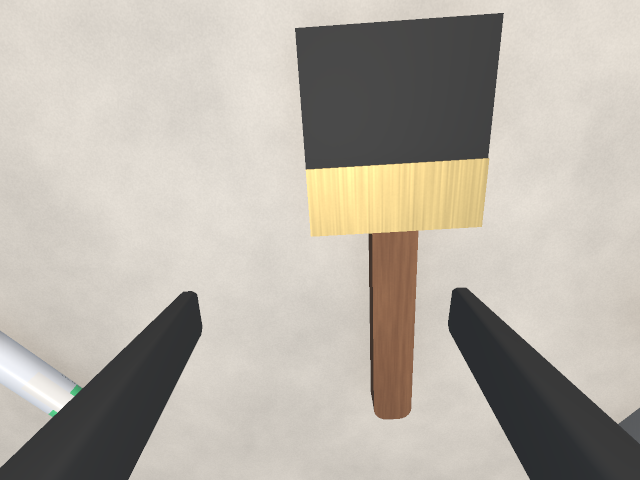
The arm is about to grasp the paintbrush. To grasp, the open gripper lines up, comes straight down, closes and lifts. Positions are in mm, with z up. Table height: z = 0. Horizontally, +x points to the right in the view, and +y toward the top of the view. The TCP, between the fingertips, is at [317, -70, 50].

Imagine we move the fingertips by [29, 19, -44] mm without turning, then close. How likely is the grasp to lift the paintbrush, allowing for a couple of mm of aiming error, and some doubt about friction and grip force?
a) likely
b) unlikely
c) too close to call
a

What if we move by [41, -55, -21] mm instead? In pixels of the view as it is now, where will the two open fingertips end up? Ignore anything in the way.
[330, 398] and [513, 396]

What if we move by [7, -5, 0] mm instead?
[223, 325] and [469, 322]

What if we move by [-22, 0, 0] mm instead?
[125, 310] and [374, 307]

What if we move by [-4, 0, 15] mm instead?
[166, 342] and [454, 338]

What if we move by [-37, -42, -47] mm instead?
[165, 333] and [325, 331]

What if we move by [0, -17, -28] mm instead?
[228, 307] and [419, 305]
